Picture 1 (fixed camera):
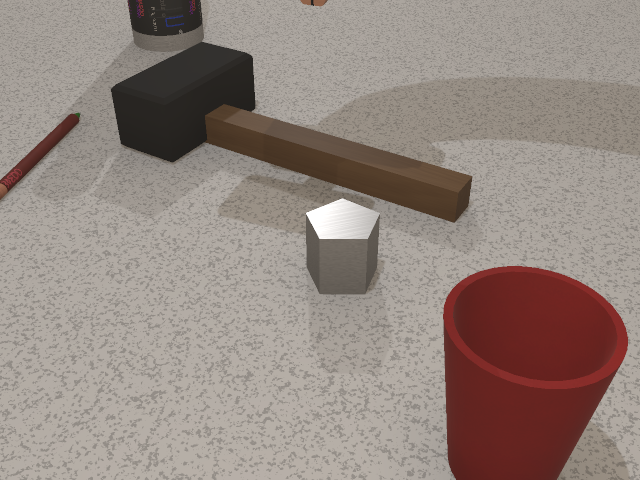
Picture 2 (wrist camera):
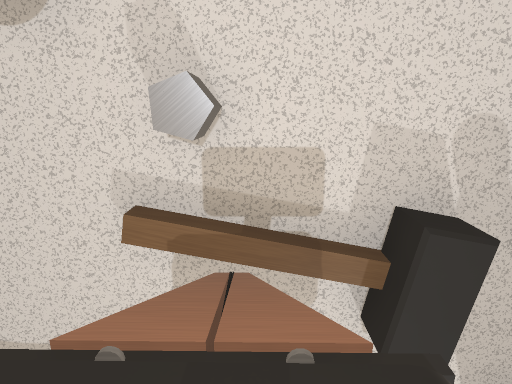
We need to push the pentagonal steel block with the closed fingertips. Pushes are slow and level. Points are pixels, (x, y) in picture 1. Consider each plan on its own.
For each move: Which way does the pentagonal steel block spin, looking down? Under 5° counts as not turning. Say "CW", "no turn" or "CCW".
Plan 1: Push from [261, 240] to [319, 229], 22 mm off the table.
CW
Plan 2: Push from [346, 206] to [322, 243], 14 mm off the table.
CCW
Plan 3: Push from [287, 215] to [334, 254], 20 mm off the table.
CCW
